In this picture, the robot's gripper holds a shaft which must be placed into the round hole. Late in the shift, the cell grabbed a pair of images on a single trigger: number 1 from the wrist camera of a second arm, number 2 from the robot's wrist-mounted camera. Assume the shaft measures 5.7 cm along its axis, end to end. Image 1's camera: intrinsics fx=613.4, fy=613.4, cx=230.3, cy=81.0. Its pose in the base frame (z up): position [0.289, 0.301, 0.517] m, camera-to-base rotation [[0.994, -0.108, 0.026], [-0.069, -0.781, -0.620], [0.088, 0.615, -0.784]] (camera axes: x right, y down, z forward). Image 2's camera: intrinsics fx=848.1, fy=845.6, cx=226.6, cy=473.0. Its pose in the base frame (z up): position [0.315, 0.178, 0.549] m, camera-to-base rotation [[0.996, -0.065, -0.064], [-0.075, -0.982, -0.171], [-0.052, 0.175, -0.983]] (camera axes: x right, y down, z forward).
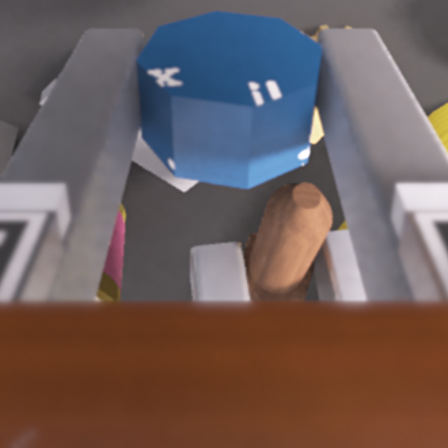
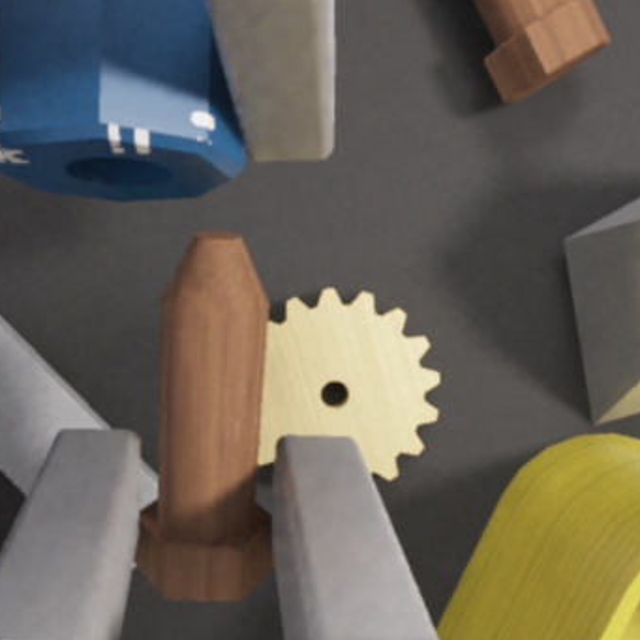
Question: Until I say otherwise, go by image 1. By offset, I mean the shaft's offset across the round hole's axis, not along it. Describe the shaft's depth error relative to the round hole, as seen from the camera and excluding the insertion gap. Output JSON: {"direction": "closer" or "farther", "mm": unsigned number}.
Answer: {"direction": "closer", "mm": 6}

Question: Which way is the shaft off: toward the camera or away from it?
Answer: Toward the camera, 6 mm.

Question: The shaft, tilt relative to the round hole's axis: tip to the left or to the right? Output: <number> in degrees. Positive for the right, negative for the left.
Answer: +6

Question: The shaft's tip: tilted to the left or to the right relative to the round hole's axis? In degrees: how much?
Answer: Right, 6°

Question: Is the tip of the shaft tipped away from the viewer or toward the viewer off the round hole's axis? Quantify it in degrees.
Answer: Toward, 20°

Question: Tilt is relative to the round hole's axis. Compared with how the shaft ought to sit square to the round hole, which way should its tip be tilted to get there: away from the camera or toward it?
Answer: Away from the camera

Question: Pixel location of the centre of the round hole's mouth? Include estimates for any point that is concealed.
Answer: [235, 137]

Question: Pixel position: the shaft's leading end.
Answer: [307, 195]

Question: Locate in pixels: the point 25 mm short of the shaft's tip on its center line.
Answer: [288, 237]

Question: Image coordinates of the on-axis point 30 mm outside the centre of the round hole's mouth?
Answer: [232, 229]

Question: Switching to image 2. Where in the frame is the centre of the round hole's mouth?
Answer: [119, 172]

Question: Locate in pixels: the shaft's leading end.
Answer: [217, 235]

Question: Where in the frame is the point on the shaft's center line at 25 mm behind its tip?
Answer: [210, 397]

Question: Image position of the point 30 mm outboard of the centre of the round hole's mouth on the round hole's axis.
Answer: [116, 367]

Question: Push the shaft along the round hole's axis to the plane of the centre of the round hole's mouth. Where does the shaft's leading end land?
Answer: [219, 157]

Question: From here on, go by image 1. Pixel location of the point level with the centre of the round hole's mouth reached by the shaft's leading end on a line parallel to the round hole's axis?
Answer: [311, 159]
